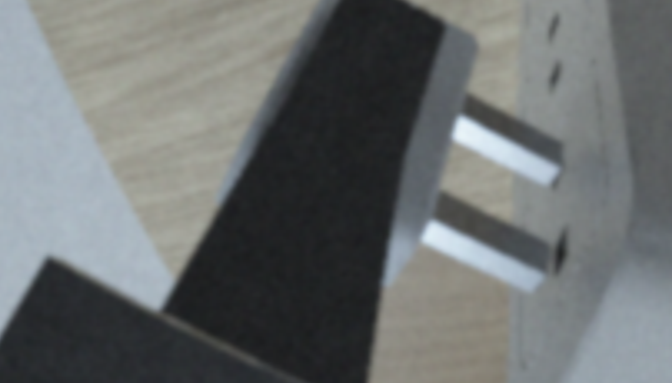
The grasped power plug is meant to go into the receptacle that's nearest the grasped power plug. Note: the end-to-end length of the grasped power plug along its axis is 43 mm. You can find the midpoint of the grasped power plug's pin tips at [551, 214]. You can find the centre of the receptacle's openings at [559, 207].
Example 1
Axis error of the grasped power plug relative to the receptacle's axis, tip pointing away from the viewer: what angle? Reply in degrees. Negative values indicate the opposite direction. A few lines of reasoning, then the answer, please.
If it were straight, the grasped power plug would be seen about 78° from end-on
It's seen about 74° from end-on
Its back end leans 78 - 74 = 4° toward the viewer, so its tip points away from the viewer
Answer: 4
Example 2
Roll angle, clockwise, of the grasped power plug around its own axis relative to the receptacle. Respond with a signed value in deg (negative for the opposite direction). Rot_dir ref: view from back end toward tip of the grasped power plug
9
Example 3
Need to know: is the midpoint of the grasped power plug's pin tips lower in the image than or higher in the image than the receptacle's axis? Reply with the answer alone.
Lower
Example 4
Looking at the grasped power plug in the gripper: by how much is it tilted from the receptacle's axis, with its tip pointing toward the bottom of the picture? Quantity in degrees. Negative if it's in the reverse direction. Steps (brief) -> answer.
Tip at [551, 214]
30 mm back along its center line: [363, 117]
If it were straight, that would be at [349, 149]
The difference has a component of 34.3 px toward the top of the picture
At about 7.23 px/mm, that's 34.3 / 7.23 = 4.7 mm
Its back end leans asin(4.7 / 30) = 9° that way, so its tip points toward the bottom of the picture
Answer: 9
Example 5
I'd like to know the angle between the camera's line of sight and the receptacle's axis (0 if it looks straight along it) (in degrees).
77
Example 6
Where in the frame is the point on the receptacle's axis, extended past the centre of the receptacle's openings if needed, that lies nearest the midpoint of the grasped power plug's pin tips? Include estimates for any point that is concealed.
[545, 203]
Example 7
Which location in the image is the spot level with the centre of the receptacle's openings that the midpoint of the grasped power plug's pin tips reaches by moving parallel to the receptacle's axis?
[565, 218]
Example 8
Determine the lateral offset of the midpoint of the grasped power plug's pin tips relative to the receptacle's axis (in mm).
6.5
